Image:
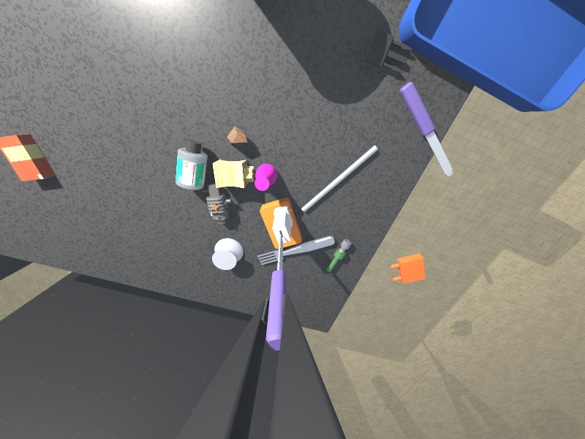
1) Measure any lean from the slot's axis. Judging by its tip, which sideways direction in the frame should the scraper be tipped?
Right
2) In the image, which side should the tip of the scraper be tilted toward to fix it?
Right
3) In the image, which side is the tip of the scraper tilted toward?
Left
